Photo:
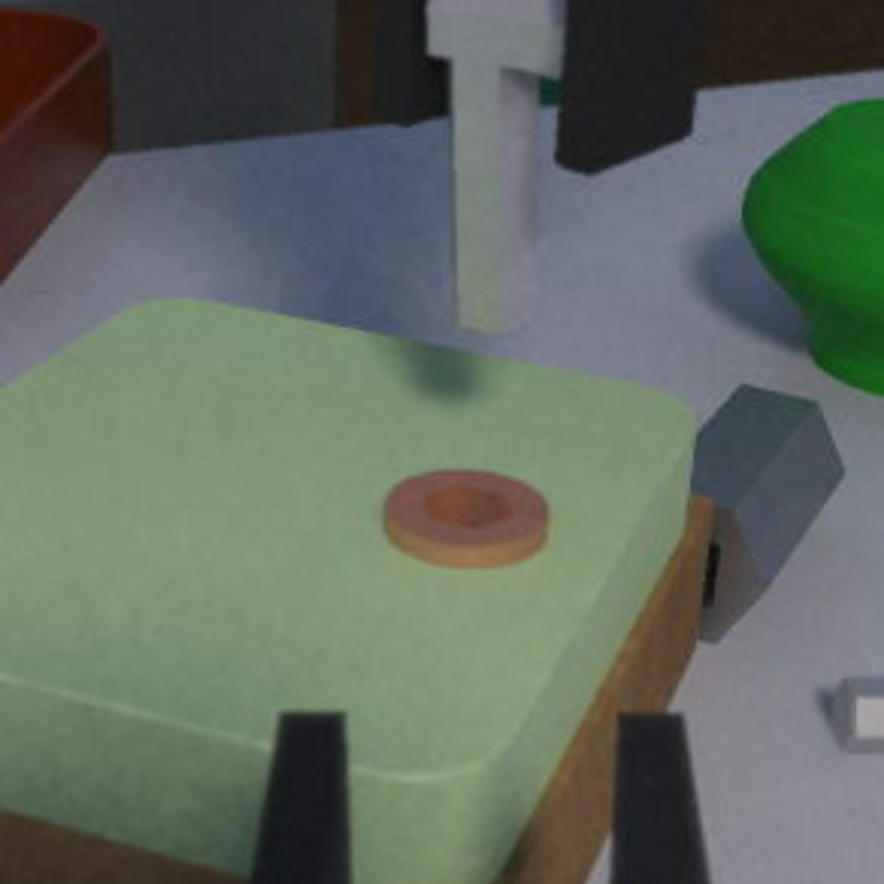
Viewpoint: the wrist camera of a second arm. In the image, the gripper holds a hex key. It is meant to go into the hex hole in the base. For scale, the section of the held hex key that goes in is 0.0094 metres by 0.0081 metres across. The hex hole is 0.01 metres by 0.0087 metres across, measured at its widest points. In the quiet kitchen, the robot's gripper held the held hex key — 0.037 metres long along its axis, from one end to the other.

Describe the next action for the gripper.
Swing the hex key's tail end 4° right and 11° farther from the camera, pivoting on its bottom. Shift the hex key 1.6 mm left and 11.2 mm closer to the camera. Then push it straight in.
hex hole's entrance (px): (467, 506)
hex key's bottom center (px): (494, 315)
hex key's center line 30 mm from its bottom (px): (491, 46)
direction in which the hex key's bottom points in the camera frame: [-0.01, 0.79, 0.61]
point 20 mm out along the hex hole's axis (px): (478, 326)
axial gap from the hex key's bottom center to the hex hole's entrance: 16.8 mm
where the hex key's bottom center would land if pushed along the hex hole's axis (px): (485, 459)
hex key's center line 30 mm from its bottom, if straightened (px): (512, 27)
